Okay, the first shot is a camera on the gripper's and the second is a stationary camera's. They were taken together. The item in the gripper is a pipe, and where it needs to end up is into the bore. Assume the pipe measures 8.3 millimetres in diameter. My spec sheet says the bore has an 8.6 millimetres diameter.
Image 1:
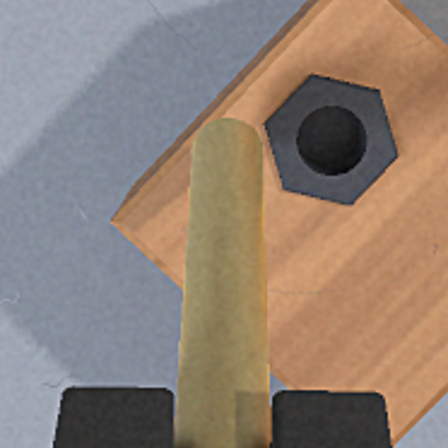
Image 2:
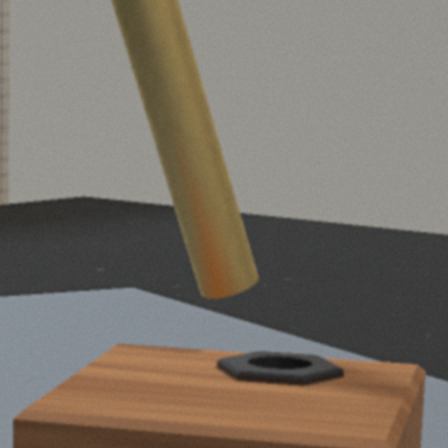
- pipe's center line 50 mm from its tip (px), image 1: (223, 405)
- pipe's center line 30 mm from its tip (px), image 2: (168, 79)
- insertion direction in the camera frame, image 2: [-0.01, 0.98, 0.22]
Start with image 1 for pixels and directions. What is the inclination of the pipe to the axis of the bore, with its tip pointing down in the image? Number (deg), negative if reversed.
-21
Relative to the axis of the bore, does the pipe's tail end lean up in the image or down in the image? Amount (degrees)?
down, 21°
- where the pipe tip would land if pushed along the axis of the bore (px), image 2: (227, 345)
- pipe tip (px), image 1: (227, 150)
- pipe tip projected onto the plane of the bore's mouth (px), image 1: (228, 143)
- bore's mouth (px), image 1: (331, 140)
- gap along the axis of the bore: 8.5 mm
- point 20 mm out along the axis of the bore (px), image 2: (286, 211)
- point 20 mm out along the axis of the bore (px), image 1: (341, 157)
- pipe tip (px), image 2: (229, 285)
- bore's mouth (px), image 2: (279, 362)
